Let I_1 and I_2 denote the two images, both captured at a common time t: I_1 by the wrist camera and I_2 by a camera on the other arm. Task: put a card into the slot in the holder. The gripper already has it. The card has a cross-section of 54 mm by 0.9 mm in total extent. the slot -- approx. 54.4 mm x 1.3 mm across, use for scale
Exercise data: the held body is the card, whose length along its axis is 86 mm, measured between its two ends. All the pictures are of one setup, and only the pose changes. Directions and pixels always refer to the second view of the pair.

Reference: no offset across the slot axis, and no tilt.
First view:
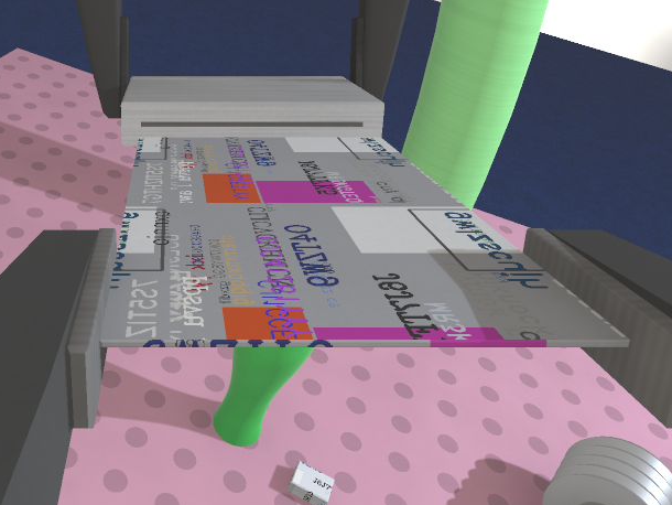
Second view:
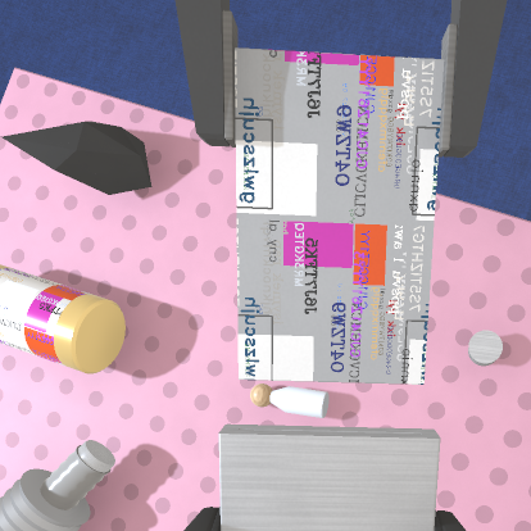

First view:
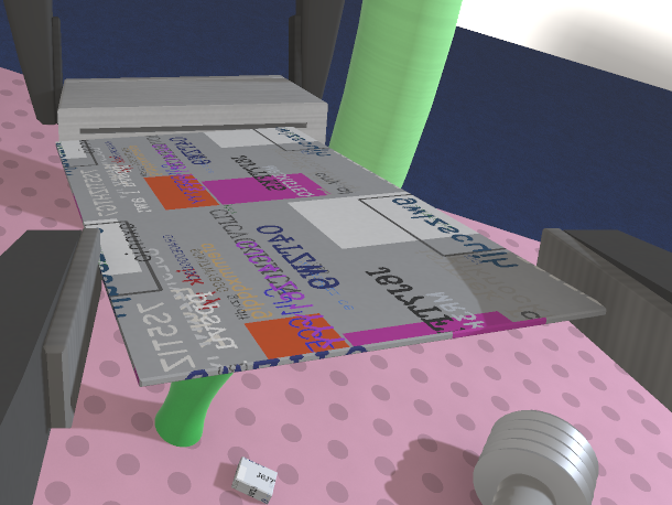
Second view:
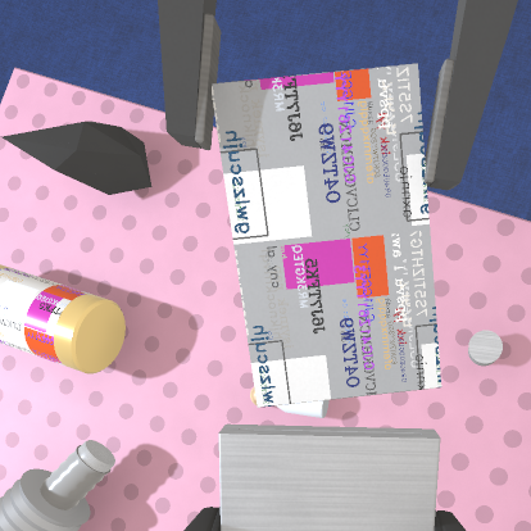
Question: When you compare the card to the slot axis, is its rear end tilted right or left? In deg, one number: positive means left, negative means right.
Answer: 8
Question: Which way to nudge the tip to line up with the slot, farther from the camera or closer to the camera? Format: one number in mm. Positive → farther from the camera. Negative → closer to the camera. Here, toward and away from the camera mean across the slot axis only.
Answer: 1.0
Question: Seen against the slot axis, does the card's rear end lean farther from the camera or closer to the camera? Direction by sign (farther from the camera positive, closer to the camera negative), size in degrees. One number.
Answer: 0
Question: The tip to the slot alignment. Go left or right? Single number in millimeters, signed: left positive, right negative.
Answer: 5.3
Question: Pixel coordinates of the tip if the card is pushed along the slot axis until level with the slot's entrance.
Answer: (348, 432)
